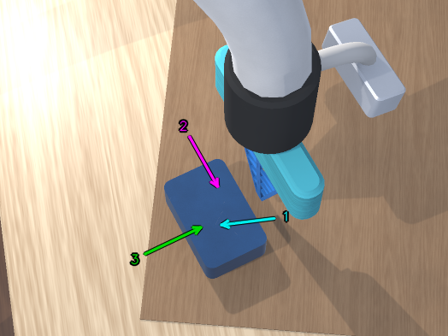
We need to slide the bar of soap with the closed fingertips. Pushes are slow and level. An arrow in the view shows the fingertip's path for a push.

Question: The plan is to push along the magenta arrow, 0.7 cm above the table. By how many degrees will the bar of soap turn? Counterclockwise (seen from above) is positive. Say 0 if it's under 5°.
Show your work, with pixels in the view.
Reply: The push goes from [189, 136] to [217, 186].
In the view, it goes mostly down.
The center of mass is at [215, 218].
The push's line passes right of the center of mass.
Pushing down, right of the center of mass, turns it clockwise.
Answer: -9
